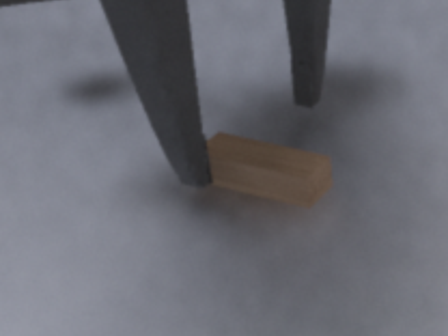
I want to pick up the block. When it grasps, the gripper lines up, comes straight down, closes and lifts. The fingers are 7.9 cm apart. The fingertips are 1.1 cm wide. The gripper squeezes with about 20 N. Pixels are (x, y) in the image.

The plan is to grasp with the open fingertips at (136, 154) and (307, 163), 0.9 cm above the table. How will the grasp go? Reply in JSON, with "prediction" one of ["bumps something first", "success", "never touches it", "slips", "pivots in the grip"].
{"prediction": "bumps something first"}
